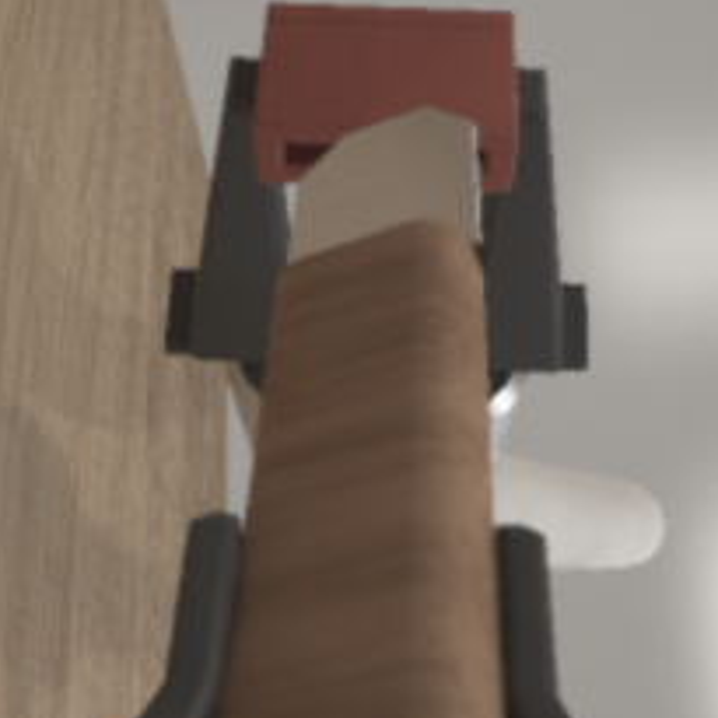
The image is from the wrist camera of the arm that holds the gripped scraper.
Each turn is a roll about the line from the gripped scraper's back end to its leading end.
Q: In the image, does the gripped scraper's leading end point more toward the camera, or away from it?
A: Away

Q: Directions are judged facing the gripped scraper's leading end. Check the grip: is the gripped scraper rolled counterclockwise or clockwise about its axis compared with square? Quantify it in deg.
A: Clockwise, 26 deg
